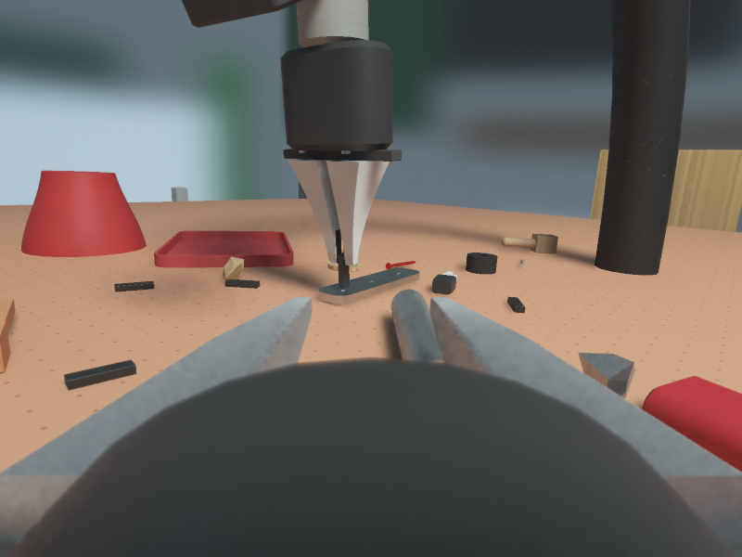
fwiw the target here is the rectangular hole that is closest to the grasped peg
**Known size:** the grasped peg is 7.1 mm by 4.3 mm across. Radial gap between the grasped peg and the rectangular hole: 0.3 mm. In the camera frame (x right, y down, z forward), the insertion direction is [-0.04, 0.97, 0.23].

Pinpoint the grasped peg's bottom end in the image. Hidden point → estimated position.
(344, 286)
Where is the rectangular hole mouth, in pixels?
(339, 290)
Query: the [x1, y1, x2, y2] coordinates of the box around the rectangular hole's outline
[333, 289, 346, 292]
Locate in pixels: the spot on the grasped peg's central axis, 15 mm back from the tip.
(343, 266)
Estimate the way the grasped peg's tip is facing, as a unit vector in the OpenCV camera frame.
[0.00, 0.92, 0.40]
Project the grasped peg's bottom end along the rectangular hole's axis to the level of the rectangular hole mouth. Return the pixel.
(344, 289)
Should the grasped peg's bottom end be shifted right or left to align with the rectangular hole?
left
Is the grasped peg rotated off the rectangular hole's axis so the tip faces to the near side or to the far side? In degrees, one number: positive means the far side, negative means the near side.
10.1
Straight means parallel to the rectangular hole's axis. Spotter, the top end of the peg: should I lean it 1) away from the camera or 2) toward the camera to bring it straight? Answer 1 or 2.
1
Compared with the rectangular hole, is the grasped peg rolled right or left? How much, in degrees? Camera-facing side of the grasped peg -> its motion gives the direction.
Hard to tell from this view: somewhere between 17.0 deg left and 29.0 deg right. I'd look again from closer, or from another side.
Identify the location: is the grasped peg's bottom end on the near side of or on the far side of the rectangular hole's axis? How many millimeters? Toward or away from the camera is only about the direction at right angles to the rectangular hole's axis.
Hard to tell from this view: probably between 1.0 mm to the near side and 10.0 mm to the far side. A closer look or another angle would help.
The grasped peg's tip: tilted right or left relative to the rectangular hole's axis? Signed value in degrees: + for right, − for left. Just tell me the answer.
3.0
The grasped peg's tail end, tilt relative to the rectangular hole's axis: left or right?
left
